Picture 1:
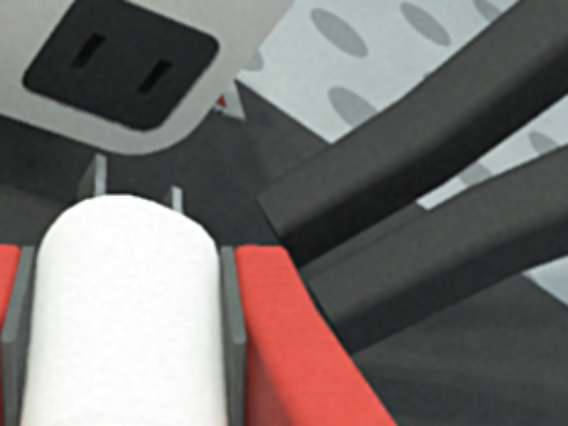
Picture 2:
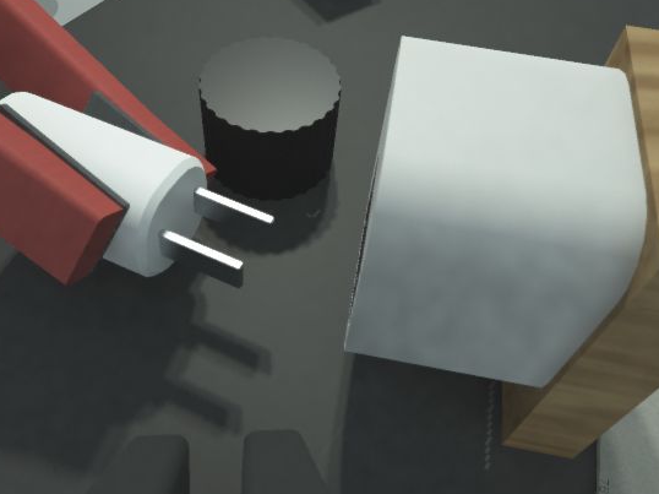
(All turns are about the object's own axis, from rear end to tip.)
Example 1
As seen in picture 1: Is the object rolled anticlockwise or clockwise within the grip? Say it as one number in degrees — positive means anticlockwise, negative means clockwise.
-28
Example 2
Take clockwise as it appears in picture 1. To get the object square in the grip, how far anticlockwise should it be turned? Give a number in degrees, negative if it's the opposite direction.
28
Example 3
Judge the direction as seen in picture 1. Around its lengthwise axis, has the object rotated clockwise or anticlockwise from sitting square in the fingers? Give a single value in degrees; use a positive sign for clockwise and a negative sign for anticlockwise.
28
